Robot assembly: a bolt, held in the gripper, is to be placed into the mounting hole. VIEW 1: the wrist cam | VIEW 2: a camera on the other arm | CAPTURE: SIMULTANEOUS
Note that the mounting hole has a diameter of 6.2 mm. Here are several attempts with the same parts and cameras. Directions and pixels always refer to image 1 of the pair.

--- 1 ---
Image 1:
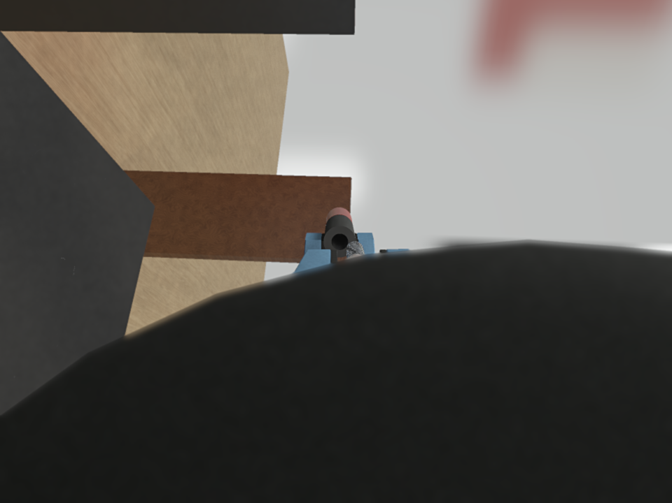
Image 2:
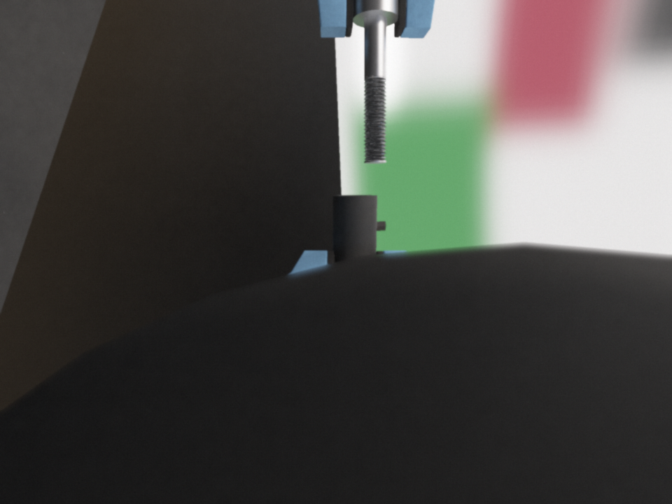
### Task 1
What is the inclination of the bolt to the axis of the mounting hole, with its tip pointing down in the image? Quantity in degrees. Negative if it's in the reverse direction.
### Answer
+2
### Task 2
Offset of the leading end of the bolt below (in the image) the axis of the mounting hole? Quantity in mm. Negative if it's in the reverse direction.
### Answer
+0.8
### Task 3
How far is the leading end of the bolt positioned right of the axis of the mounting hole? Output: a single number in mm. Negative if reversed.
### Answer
+5.1
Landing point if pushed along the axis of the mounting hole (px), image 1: (353, 243)

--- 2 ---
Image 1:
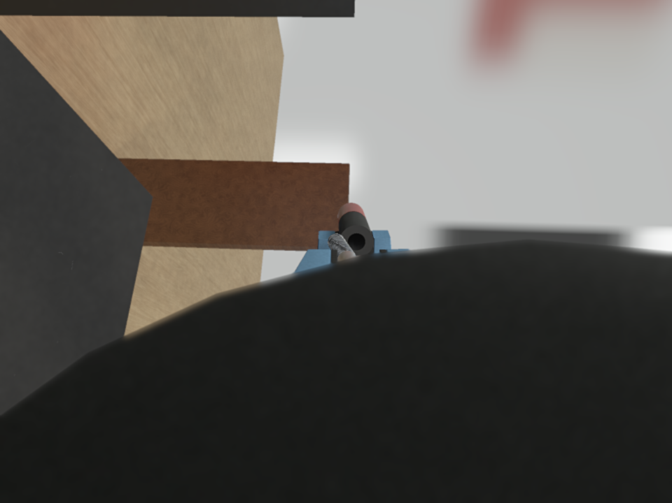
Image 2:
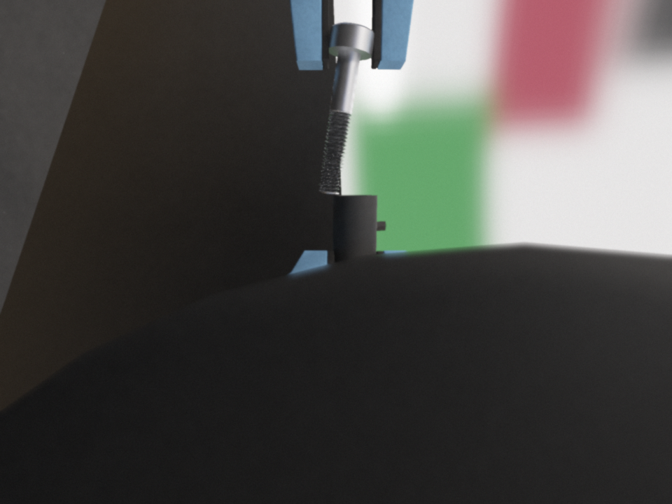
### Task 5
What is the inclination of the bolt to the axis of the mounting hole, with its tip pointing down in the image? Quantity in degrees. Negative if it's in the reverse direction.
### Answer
-1
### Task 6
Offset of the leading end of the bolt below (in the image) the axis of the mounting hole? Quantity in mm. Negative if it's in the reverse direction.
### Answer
-0.2
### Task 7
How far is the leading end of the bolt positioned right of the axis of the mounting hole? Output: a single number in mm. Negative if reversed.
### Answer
-7.2
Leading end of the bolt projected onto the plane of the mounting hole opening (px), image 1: (335, 241)

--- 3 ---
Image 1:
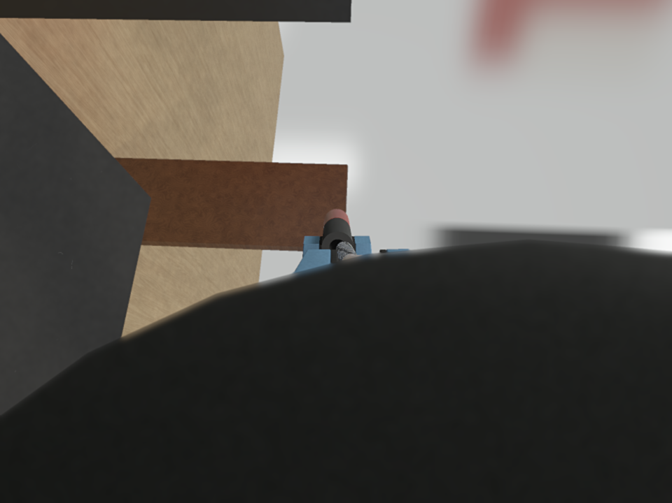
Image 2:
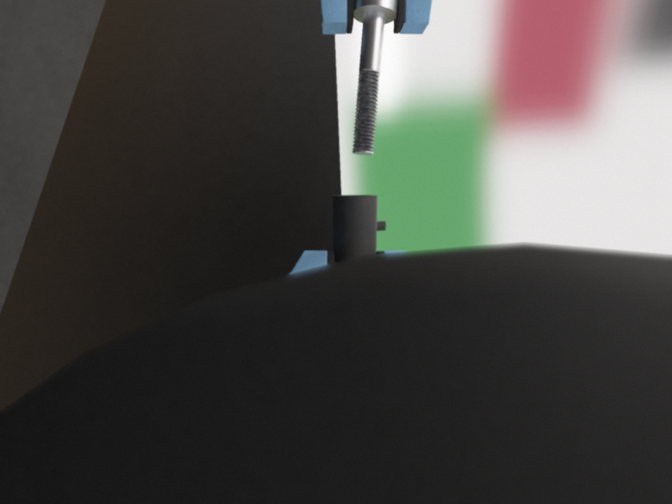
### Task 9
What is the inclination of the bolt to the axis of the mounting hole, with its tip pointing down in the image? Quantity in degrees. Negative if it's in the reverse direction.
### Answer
+4
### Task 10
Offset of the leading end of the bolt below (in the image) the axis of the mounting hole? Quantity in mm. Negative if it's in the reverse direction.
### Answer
-2.1
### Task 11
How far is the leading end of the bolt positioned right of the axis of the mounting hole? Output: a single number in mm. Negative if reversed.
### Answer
+2.1
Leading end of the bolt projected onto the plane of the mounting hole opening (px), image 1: (343, 241)
